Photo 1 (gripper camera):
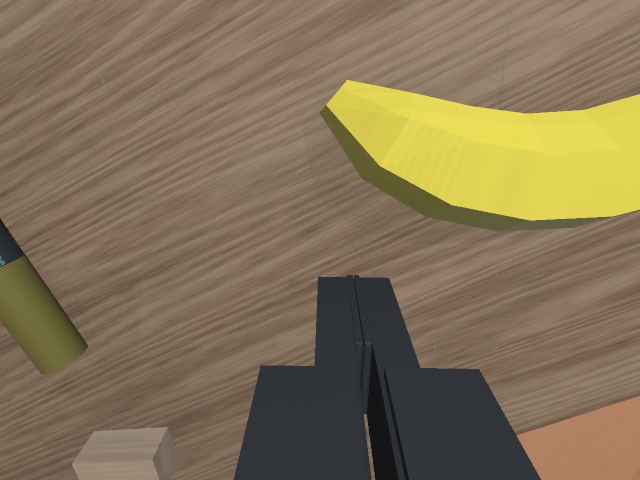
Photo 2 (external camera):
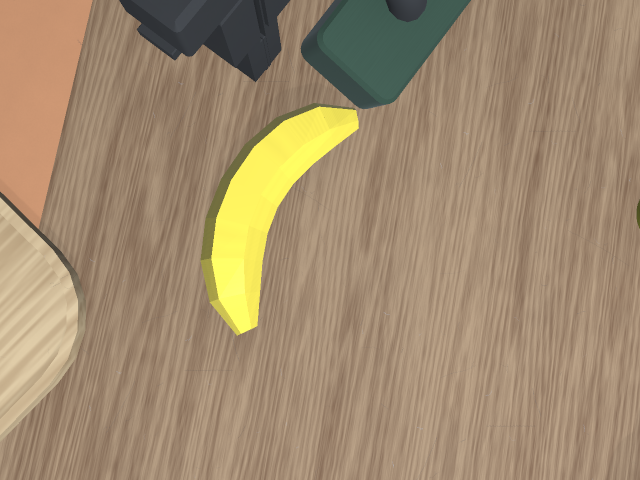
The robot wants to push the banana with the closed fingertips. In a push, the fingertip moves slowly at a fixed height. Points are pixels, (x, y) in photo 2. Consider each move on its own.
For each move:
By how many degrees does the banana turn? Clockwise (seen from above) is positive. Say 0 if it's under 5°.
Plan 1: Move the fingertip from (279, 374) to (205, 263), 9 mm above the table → 31
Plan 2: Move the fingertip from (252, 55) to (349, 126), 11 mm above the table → 28
